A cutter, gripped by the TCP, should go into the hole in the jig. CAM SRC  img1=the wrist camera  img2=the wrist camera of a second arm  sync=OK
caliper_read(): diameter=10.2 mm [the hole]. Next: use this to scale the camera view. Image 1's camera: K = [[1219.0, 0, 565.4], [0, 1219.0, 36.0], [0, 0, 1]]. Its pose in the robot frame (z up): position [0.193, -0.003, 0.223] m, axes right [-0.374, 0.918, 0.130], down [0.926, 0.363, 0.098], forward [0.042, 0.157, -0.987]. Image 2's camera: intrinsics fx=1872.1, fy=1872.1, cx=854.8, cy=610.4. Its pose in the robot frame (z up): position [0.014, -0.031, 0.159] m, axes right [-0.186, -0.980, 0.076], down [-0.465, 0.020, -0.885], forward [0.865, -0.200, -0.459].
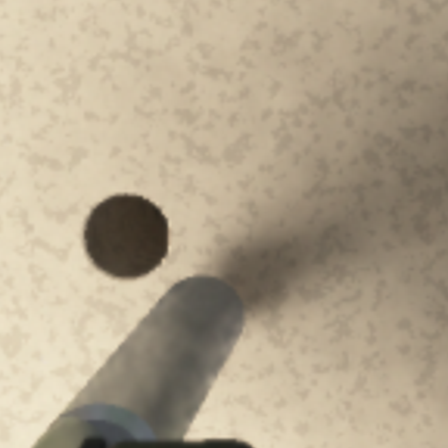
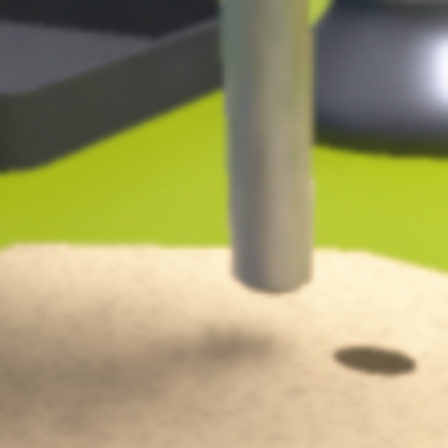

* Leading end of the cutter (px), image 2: [272, 283]
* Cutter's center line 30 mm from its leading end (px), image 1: [136, 409]
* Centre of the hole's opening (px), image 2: [375, 359]
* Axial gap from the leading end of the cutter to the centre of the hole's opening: 7 mm
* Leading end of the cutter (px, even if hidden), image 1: [202, 315]
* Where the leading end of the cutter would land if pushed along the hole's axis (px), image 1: [220, 299]
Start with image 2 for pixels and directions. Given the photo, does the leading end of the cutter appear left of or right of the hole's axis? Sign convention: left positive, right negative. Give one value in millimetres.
13
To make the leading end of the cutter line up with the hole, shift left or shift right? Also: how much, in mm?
Right, 13 mm
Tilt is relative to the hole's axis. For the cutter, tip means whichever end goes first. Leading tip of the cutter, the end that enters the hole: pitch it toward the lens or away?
Toward the lens
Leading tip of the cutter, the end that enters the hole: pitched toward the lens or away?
Away
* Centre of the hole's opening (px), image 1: [126, 236]
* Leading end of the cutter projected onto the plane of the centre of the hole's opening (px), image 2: [267, 336]
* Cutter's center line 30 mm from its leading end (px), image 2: [266, 33]
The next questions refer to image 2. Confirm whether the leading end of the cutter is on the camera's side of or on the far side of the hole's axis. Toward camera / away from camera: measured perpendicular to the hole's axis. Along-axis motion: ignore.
Far side
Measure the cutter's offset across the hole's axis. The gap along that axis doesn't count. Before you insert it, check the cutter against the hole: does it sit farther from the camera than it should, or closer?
Farther
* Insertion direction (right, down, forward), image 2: [-0.22, 0.88, 0.42]
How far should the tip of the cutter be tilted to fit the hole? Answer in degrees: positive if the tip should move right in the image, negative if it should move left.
-5.8°
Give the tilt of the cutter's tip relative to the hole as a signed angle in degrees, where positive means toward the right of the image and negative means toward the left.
+5.8°
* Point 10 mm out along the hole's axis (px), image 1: [93, 256]
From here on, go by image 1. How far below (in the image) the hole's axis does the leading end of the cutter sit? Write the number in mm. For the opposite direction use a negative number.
8
